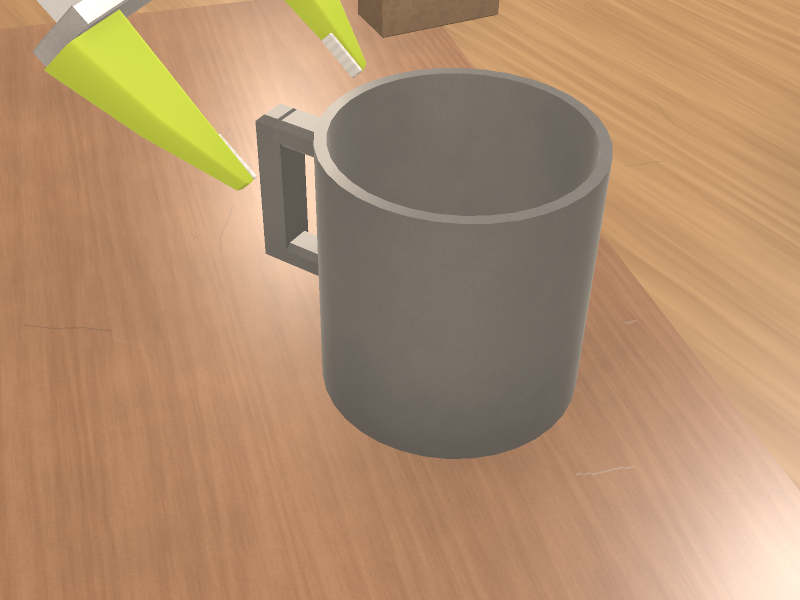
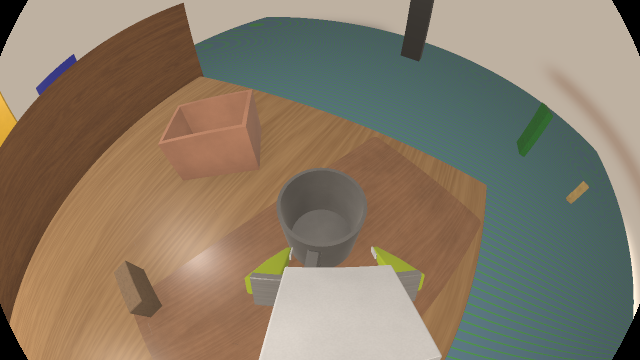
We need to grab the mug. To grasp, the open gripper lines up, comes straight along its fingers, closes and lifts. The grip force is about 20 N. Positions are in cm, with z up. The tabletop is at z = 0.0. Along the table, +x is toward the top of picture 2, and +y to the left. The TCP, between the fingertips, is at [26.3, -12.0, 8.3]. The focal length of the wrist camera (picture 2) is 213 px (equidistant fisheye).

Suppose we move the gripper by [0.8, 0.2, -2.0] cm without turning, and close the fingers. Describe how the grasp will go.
It's held firmly, and lifts cleanly.

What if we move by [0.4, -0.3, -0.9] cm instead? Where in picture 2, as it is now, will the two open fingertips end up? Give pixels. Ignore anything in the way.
[298, 248] and [371, 247]

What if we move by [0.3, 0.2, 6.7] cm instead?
[276, 204] and [391, 204]

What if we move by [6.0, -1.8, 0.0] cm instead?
[316, 187] and [381, 187]

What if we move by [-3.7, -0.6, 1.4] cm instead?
[298, 293] and [388, 290]
